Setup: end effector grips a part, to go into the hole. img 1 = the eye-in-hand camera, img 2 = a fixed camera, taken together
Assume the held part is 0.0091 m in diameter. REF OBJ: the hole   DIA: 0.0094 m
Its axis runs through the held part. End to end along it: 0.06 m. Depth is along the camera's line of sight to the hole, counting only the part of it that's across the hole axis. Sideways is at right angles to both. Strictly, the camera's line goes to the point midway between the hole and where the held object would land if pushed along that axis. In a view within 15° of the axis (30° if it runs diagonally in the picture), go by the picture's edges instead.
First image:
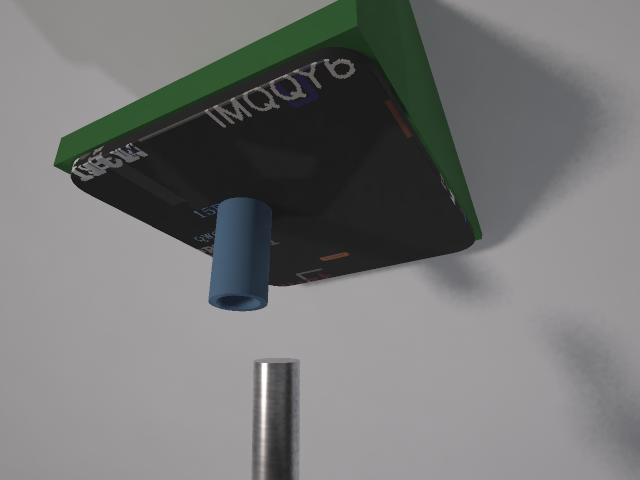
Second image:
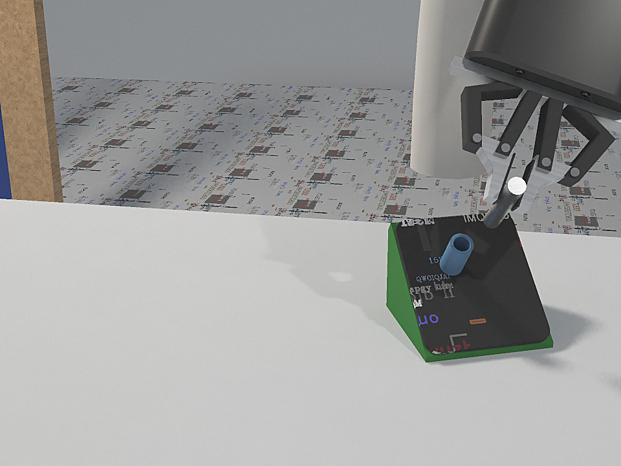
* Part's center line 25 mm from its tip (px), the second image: (501, 206)
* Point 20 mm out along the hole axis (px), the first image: (231, 393)
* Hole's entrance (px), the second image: (461, 243)
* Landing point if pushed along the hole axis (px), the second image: (483, 235)
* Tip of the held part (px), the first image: (276, 360)
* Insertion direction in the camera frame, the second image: [-0.13, 0.53, 0.84]
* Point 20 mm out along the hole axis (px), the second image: (471, 224)
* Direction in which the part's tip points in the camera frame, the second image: [-0.03, 0.27, 0.96]
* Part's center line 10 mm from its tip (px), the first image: (276, 413)

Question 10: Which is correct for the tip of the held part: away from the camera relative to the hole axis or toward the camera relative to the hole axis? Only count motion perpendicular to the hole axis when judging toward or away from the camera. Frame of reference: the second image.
Away
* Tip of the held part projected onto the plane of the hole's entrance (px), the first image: (279, 286)

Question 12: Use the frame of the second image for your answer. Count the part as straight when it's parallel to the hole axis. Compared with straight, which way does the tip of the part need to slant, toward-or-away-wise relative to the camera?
Toward the camera

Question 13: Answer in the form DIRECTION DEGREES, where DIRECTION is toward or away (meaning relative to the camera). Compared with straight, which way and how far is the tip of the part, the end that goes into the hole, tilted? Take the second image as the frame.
away 17
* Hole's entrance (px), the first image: (238, 302)
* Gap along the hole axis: 15 mm
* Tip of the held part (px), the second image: (491, 220)
